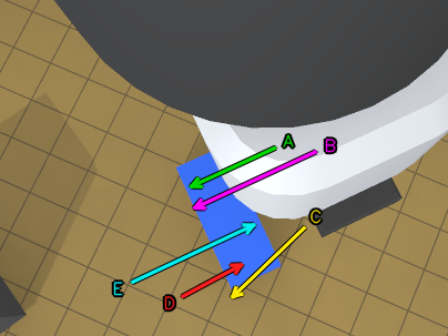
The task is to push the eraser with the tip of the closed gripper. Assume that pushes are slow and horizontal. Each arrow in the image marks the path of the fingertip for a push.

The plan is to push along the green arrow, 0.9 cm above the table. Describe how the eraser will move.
It slides, and turns counterclockwise by about 35° (seen from above).
